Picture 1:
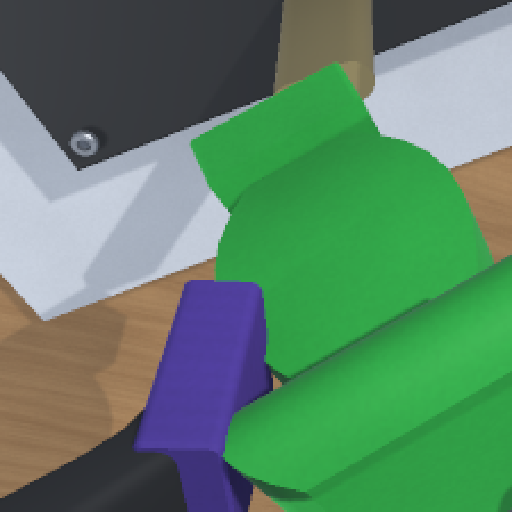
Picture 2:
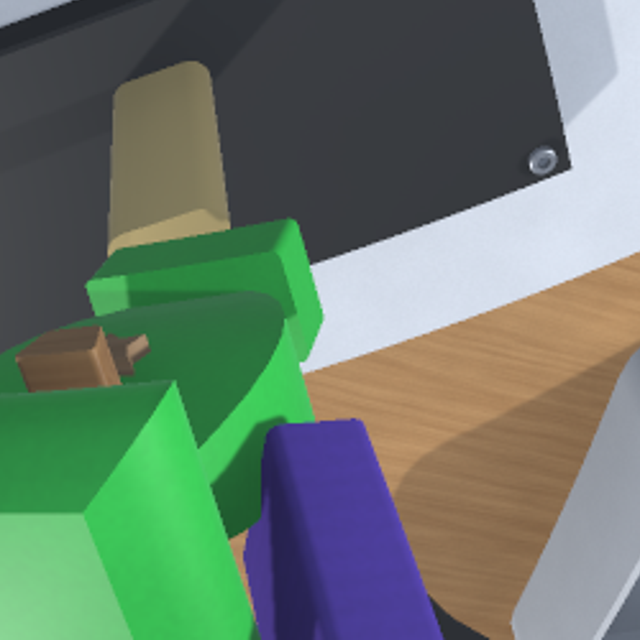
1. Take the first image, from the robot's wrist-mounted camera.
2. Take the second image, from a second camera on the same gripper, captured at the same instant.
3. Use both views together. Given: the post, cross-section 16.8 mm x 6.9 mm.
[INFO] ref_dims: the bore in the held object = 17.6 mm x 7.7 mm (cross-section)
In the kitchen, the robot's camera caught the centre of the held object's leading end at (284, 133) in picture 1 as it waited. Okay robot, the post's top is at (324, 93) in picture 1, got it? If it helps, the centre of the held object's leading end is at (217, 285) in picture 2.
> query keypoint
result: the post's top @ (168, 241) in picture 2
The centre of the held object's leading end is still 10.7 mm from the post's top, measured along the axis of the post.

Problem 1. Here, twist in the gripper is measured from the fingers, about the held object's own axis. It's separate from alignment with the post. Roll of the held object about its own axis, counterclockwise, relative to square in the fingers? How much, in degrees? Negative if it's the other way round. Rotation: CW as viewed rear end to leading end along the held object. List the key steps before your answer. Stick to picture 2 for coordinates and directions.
Across its leading end, its midline runs from (129, 298) to (311, 269)
Square in the fingers, that would run from (124, 268) to (314, 302)
So it's rolled about 21° counterclockwise
So: 21
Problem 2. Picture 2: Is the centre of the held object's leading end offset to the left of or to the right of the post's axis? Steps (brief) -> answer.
Leading end at (217, 285), post at (168, 241)
Gap along the axis ≈ 10.7 mm
Pushed straight on, it lands at (212, 235)
Its miss has a component of 44.2 px right
Scale that way ≈ 7.61 px/mm
Offset = 44.2 / 7.61 = 5.8 mm
So: right
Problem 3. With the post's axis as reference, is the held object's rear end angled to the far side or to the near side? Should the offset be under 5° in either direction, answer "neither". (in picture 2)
near side
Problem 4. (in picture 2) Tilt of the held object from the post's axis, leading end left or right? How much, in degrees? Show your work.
Leading end at (217, 285)
50 mm back along its center line: (53, 538)
If it were straight, that would be at (243, 623)
The difference has a component of 185.5 px left
At about 11.6 px/mm, that's 185.5 / 11.6 = 16.0 mm
Its rear end leans asin(16.0 / 50) = 19° that way, so its leading end points right
So: 19° right
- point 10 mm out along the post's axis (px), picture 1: (323, 124)
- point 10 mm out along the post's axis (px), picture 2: (170, 288)
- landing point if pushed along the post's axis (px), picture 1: (287, 99)
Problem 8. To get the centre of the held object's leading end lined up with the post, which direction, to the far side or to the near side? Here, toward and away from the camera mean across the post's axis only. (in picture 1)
near side
